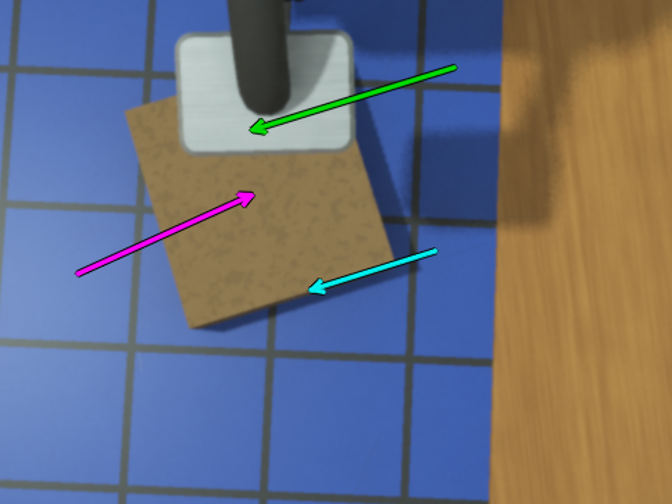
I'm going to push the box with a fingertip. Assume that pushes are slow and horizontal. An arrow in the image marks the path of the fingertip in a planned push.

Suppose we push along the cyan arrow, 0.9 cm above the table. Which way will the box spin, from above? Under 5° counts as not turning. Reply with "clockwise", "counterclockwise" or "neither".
clockwise
